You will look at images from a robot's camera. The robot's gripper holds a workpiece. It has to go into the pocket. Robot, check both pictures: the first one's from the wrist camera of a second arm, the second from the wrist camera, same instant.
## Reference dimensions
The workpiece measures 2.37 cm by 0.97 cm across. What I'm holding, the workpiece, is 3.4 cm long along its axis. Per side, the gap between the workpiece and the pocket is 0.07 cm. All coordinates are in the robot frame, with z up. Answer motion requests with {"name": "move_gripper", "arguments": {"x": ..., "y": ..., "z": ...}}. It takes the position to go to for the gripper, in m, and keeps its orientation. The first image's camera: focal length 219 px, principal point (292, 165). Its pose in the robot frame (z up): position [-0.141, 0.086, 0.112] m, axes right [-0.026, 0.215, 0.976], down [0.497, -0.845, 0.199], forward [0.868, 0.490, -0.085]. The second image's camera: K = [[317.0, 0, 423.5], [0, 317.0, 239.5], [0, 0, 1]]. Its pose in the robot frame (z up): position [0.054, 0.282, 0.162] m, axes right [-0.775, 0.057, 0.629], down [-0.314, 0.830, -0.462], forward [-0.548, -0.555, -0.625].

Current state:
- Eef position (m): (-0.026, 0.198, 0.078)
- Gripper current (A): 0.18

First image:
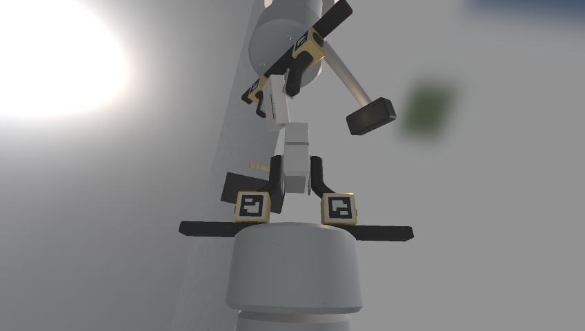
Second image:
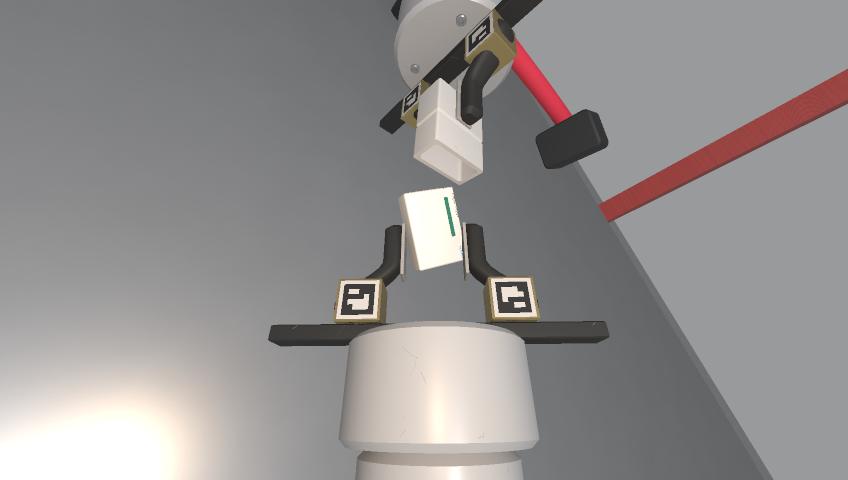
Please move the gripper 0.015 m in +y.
{"name": "move_gripper", "arguments": {"x": -0.026, "y": 0.213, "z": 0.078}}
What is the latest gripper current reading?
0.18 A
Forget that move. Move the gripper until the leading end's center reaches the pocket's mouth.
{"name": "move_gripper", "arguments": {"x": -0.028, "y": 0.192, "z": 0.093}}
